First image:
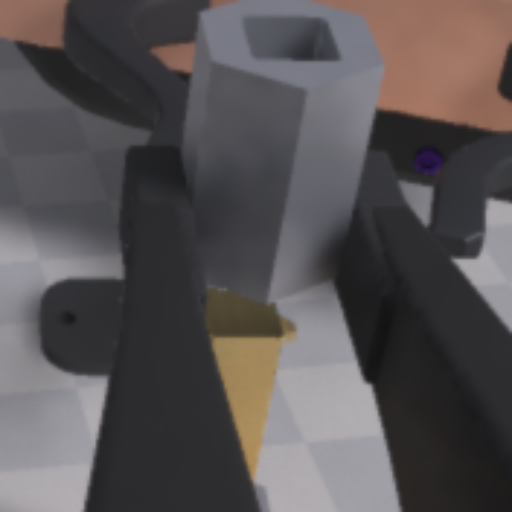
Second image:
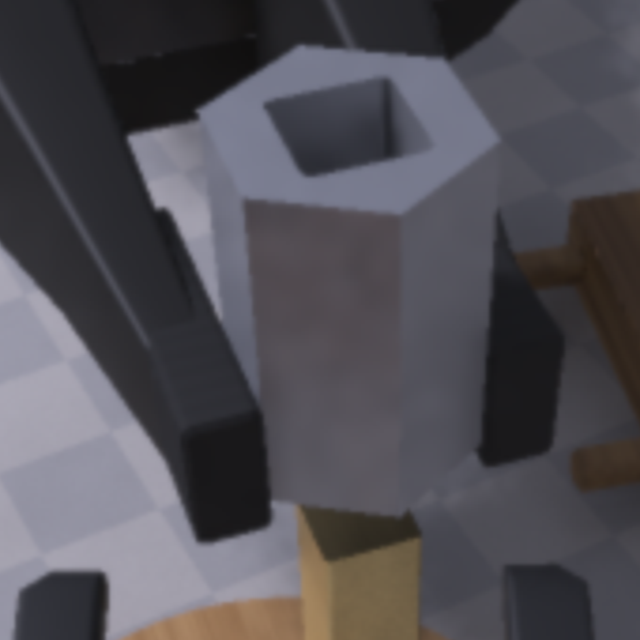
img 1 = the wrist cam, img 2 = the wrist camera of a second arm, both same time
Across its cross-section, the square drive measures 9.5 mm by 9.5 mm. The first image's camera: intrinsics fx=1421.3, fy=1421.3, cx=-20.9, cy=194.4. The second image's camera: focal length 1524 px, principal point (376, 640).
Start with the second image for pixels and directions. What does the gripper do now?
It's lined up and straight, so guide it straight on.
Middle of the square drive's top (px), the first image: (241, 312)
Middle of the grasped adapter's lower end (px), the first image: (252, 249)
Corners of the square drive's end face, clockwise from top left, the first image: (200, 288), (272, 289), (284, 338), (209, 336)
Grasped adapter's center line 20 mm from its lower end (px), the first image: (276, 114)
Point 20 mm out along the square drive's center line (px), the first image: (263, 187)
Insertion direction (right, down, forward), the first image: [-0.02, 0.81, 0.59]
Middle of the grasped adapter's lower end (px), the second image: (355, 432)
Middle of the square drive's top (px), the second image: (357, 513)
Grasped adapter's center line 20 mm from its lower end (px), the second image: (350, 243)
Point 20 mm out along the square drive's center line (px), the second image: (353, 348)
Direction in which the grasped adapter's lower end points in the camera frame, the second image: [0.01, 0.61, 0.79]
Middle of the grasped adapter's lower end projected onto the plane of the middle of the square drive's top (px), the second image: (357, 513)
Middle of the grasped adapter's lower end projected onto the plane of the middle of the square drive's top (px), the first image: (241, 312)
